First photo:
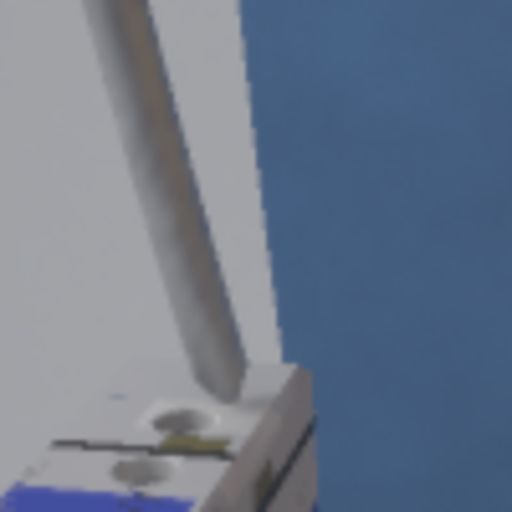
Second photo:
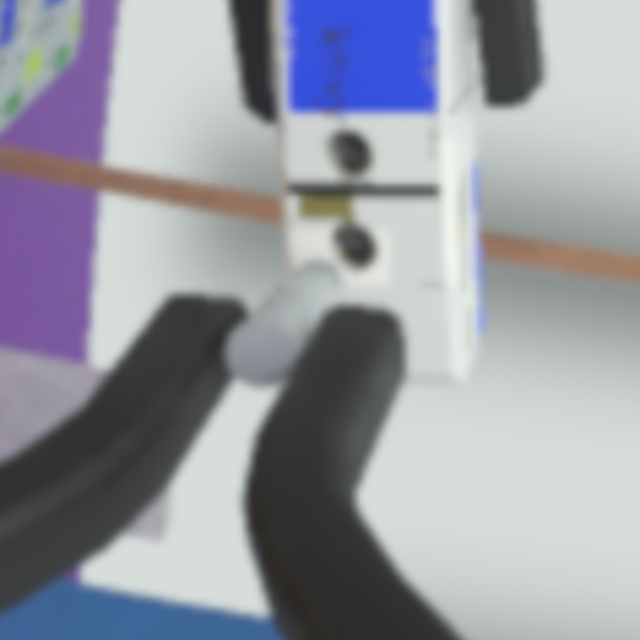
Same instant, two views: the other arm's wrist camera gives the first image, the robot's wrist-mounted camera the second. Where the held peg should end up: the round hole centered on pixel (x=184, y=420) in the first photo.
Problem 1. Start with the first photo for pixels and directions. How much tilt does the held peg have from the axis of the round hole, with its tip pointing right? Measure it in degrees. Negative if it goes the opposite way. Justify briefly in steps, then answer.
Tip at (229, 398)
30 mm back along its center line: (126, 43)
If it were straight, that would be at (210, 17)
The difference has a component of 83.9 px left
At about 13.89 px/mm, that's 83.9 / 13.89 = 6.0 mm
Its back end leans asin(6.0 / 30) = 12° that way, so its tip points right
Final answer: 12

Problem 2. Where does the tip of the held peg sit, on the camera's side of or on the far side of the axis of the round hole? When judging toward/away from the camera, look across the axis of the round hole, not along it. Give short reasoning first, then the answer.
The first photo: tip at (229, 398), round hole at (184, 420)
The second photo: tip at (321, 279), round hole at (351, 248)
Let g be the gap along the axis, d the offset away from the first photo's camera, and s the offset to the right in the first photo
s ≈ 3.7 mm
In the first photo it looks 1.4 mm out along the axis: 0.92 g + 0.4 d - 0.01 s = 1.4
In the second photo it looks -0.6 mm across the axis (right is positive): 0.83 d - 0.55 s = -0.6
Solving: g = 0.8 mm, d = 1.7 mm
Final answer: far side

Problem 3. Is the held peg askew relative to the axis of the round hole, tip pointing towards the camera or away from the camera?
away
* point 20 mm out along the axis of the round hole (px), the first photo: (166, 170)
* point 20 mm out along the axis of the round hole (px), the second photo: (302, 319)
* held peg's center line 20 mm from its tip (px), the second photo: (299, 306)
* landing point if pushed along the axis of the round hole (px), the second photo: (323, 276)
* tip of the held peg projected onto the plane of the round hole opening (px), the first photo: (230, 408)
